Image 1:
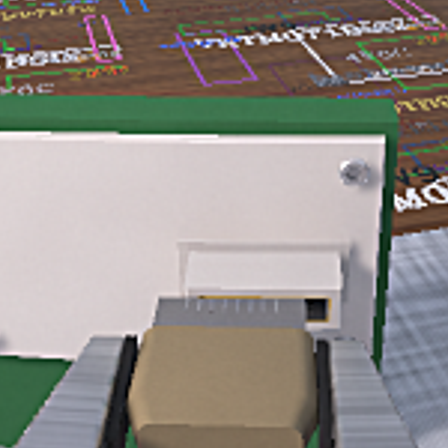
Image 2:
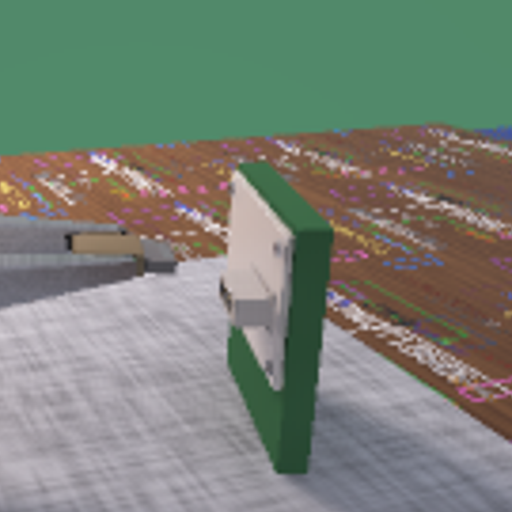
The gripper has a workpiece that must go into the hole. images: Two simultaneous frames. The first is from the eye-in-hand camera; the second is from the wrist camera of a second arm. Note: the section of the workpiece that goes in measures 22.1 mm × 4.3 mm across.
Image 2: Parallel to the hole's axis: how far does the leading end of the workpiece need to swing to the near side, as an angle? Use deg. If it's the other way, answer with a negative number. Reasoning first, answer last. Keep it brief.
If it were straight, the workpiece would be seen about 82° from end-on
It's seen about 81° from end-on
Its tail end leans 82 - 81 = 1° to the near side, so its leading end points to the far side
=> +1
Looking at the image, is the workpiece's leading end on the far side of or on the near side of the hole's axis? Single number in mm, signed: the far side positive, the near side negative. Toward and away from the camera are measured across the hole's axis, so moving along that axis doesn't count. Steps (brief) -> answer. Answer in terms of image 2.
Image 2: leading end at (172, 257), hole at (226, 298)
Image 1: leading end at (232, 309), hole at (263, 309)
Let g be the gap along the axis, d the offset away from image 2's camera, and s the offset downward in image 2
s ≈ -13.6 mm
In image 2 it looks 17.1 mm out along the axis: 0.98 g + 0.19 d = 17.1
In image 1 it looks -4.7 mm across the axis (right is positive): -0.93 d + 0.36 s = -4.7
Solving: g = 17.5 mm, d = -0.2 mm
=> -0.2
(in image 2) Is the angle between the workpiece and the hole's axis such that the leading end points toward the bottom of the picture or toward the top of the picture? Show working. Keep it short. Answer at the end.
Leading end at (172, 257)
30 mm back along its center line: (79, 253)
If it were straight, that would be at (79, 259)
The difference has a component of 6.0 px toward the top of the picture
At about 3.17 px/mm, that's 6.0 / 3.17 = 1.9 mm
Its tail end leans asin(1.9 / 30) = 4° that way, so its leading end points toward the bottom of the picture
=> down
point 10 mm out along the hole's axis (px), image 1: (262, 344)
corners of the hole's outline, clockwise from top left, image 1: (197, 297), (328, 298), (327, 320), (198, 319)
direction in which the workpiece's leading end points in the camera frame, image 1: [0.02, -0.27, 0.96]
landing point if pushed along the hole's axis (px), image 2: (226, 256)
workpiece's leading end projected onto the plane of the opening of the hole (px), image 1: (236, 248)
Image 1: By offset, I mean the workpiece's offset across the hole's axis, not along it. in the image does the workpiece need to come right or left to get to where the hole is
right
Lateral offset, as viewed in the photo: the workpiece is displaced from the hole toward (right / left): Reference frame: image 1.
Left
